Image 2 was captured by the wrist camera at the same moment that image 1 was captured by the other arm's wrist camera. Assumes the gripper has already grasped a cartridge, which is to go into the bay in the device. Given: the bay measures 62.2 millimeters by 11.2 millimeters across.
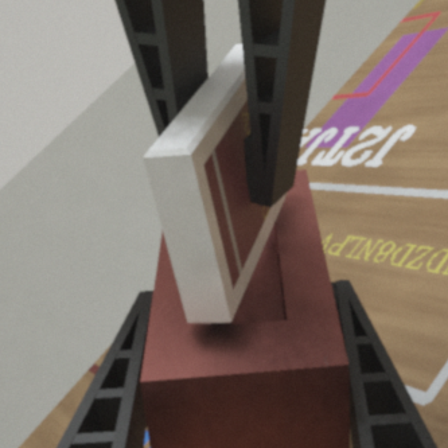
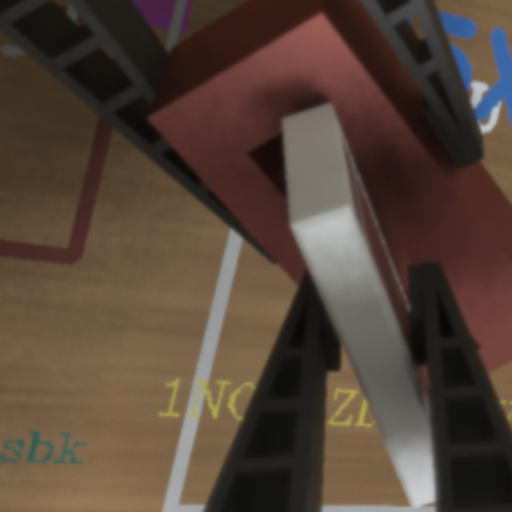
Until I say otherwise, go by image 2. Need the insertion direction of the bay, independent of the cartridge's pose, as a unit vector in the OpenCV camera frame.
[-0.06, -0.50, 0.86]
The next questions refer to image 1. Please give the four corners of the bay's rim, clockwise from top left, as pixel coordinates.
[227, 185], [271, 182], [287, 320], [228, 324]
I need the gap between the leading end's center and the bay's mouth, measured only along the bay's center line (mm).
2.6 mm
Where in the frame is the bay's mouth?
[253, 242]
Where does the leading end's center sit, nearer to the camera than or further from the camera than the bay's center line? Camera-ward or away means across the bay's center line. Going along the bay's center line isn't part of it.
Nearer
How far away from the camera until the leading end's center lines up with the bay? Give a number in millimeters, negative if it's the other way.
4.6
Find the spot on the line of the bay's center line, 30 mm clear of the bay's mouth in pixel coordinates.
[244, 117]
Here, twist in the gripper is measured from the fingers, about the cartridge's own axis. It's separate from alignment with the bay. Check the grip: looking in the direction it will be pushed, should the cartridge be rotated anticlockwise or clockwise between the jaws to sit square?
It should be rotated clockwise between the jaws.
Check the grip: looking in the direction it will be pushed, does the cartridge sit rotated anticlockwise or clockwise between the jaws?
It sits rotated anticlockwise between the jaws.
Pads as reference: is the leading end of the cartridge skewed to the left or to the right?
Right
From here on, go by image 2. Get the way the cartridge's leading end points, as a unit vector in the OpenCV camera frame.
[-0.17, -0.43, 0.88]
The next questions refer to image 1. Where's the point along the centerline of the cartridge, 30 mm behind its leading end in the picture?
[221, 116]
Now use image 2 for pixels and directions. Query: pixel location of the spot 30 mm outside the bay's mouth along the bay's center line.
[371, 368]
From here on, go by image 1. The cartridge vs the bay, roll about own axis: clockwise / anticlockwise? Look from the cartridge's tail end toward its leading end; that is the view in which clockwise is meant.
Clockwise
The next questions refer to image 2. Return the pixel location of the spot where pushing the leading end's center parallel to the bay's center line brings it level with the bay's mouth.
[361, 237]
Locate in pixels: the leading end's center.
[361, 246]
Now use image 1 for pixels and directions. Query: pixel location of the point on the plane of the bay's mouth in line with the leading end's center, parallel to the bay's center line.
[249, 253]
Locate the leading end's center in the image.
[249, 243]
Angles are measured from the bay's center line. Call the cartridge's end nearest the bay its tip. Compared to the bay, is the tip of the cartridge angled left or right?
Right.
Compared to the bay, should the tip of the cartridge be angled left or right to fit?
Left.
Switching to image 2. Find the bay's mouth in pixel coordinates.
[371, 256]
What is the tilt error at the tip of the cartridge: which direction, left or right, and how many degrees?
Left, 6°
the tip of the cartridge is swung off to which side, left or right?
left
